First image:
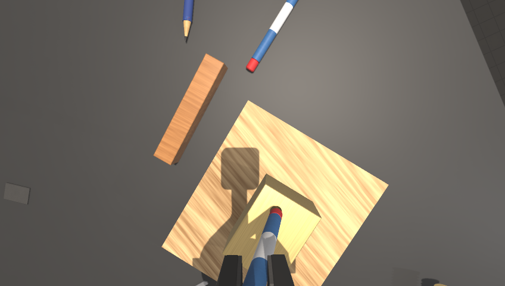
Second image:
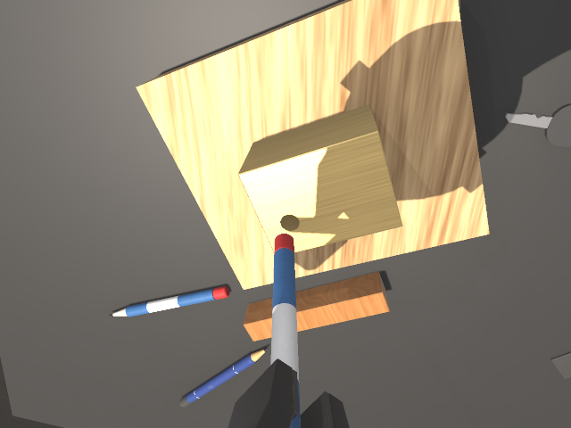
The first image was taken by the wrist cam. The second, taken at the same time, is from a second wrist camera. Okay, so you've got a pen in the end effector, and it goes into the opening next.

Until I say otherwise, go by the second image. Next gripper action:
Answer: Tilt the pen's rear end 6° left and 3° towards the camera, pivoting on its leading end. Shift the pen 1 mm right and 2 mm towards the camera. Then slide it straight in.
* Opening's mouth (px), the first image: (275, 211)
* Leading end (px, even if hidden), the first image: (276, 213)
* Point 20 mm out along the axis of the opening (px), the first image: (276, 220)
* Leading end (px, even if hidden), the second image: (284, 239)
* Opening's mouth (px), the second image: (289, 222)
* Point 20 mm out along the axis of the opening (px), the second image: (286, 244)
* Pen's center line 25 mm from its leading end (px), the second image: (284, 274)
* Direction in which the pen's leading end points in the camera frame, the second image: [0.00, -0.56, 0.83]
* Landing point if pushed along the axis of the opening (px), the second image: (286, 226)
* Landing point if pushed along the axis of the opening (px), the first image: (275, 208)
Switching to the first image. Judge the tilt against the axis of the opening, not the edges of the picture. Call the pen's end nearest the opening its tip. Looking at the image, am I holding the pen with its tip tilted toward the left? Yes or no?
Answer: No
